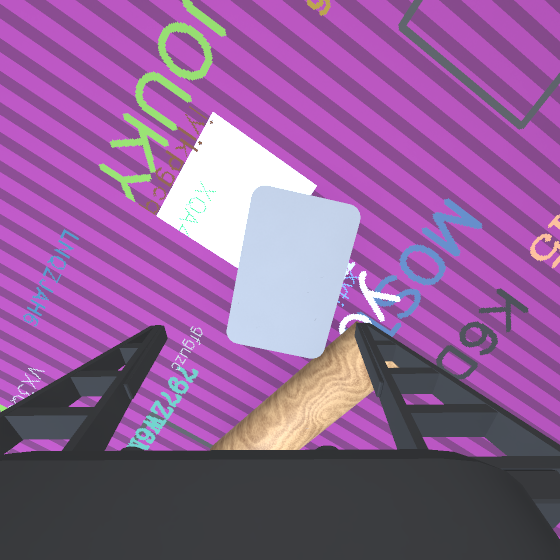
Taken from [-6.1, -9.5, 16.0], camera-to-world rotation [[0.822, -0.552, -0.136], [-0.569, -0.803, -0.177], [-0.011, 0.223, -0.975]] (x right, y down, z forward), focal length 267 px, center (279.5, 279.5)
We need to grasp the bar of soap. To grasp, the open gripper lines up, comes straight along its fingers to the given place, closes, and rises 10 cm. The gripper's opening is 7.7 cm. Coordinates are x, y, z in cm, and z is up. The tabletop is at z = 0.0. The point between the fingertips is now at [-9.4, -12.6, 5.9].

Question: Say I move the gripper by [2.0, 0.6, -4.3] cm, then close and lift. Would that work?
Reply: Yes.

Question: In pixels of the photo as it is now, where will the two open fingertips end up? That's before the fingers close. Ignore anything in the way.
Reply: [220, 272] and [360, 270]

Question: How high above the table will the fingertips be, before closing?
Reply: 1.6 cm

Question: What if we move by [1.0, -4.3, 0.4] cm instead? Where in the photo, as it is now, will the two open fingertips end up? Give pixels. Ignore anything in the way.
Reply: [247, 401] and [433, 400]

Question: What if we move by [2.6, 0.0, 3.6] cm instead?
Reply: [184, 335] and [478, 332]

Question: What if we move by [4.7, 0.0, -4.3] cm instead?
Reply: [266, 253] and [410, 250]
